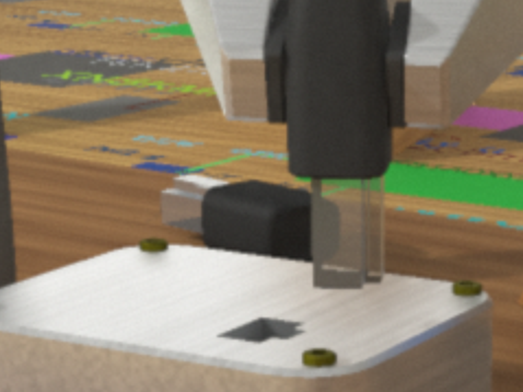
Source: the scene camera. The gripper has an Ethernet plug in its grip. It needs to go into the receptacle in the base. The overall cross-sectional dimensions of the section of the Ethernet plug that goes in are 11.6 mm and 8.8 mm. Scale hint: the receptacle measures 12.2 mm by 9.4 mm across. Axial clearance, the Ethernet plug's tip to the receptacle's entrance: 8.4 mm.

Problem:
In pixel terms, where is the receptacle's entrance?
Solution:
(260, 329)

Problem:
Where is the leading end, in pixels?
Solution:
(342, 279)

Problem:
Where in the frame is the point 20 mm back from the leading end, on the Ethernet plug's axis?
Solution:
(340, 130)

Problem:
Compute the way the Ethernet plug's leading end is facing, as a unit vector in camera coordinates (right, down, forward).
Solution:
[-0.01, 0.95, 0.33]

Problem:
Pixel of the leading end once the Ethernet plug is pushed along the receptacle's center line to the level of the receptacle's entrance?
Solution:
(342, 339)

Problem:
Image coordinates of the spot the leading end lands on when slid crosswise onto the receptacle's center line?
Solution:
(260, 270)

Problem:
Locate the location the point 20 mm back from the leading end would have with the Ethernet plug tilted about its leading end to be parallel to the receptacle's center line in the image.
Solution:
(342, 131)

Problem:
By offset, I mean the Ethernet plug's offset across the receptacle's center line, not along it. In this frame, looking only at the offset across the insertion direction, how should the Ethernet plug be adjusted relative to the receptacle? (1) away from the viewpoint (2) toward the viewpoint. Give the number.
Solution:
1

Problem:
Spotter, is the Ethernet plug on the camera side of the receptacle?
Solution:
Yes

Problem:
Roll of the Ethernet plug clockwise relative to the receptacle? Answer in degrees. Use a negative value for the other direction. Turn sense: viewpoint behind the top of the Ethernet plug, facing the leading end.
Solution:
-23

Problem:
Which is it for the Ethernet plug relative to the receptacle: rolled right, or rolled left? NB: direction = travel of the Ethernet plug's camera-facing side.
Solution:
Right

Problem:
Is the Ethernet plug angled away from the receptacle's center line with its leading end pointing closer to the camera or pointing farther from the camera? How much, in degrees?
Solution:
0°

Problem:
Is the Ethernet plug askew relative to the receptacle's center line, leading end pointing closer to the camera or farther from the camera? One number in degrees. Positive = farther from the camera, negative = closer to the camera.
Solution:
0

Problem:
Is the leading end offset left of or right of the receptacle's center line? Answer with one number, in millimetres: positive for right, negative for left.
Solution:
11.1

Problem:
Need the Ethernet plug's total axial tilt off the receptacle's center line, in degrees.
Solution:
1
